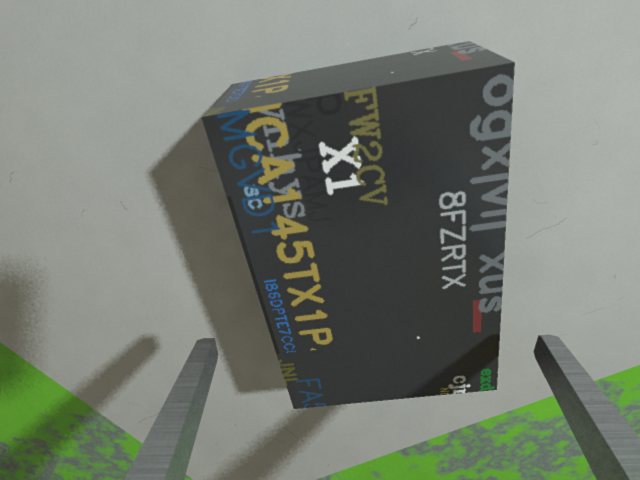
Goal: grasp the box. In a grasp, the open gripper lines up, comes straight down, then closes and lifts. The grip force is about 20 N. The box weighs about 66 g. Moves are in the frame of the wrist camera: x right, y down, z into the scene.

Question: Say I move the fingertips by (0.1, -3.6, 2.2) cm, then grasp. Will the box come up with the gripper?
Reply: Yes

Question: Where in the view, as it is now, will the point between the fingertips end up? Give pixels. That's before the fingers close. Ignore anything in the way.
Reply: (368, 220)

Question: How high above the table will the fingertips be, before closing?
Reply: 0.9 cm

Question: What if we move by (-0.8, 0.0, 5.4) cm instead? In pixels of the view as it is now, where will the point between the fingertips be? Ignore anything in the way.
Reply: (337, 312)

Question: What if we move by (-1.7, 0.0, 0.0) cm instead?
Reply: (312, 344)

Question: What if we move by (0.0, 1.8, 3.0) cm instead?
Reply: (363, 374)

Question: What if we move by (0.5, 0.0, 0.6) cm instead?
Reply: (387, 339)

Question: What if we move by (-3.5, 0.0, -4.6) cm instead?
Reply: (206, 408)
